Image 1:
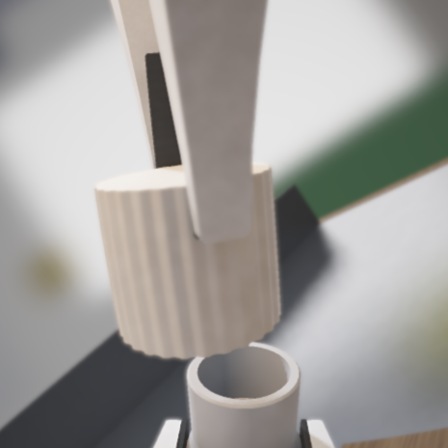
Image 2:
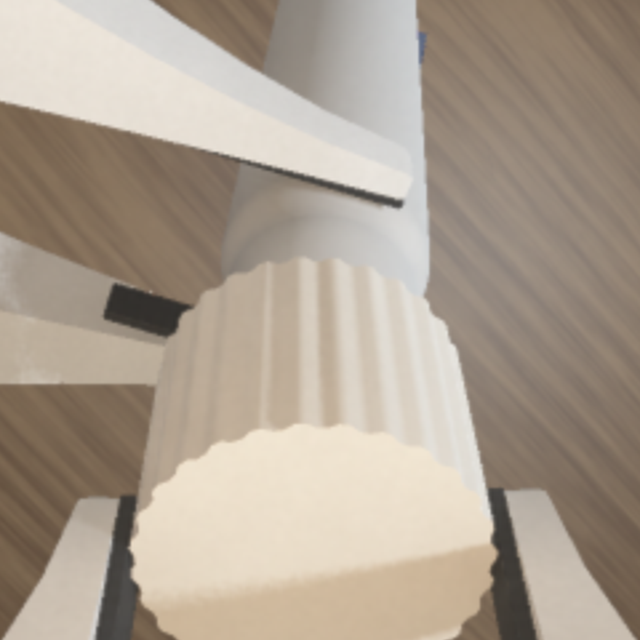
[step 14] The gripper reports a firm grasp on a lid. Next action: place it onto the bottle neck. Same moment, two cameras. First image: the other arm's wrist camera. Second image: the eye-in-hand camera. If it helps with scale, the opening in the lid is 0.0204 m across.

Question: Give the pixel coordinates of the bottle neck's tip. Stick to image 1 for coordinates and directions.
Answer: (243,370)

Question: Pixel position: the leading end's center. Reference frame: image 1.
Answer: (199,317)

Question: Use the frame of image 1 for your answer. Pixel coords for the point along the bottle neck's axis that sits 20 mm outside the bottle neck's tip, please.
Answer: (243,261)

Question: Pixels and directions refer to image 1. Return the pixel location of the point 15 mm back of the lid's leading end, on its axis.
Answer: (187,223)

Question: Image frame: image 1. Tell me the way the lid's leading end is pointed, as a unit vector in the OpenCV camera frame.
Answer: [0.08, 0.95, 0.30]

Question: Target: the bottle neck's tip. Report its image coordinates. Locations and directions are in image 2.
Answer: (315,372)

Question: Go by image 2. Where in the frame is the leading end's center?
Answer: (310,388)

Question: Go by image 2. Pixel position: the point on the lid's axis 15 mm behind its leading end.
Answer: (312,502)

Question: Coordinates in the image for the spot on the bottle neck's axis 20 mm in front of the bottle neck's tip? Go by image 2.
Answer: (301,518)

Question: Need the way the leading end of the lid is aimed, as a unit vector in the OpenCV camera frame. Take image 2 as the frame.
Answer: [-0.02, -0.33, 0.94]

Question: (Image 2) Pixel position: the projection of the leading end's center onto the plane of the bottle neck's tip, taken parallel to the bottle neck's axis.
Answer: (317,310)

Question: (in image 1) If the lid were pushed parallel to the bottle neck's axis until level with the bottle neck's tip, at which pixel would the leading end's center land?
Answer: (203,377)

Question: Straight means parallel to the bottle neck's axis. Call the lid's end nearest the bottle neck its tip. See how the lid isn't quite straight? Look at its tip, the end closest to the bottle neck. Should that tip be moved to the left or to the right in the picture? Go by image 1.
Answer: Left

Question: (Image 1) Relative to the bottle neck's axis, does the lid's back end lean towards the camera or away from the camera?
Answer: away

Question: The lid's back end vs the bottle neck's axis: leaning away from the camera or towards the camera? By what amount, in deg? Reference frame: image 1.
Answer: 3 deg away

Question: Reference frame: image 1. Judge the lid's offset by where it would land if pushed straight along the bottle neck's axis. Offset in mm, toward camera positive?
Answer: 1.7 mm

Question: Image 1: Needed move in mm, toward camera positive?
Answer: -1.7 mm

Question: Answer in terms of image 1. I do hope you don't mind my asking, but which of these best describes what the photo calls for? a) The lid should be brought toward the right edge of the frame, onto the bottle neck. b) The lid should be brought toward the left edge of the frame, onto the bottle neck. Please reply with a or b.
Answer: a

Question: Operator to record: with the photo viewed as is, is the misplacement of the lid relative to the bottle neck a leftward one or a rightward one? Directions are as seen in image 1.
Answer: Leftward

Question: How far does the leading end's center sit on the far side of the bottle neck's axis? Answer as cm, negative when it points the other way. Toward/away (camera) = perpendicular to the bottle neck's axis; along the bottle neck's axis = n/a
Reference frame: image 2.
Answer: -0.72

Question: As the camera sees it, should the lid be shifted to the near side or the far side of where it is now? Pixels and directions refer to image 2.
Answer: the far side
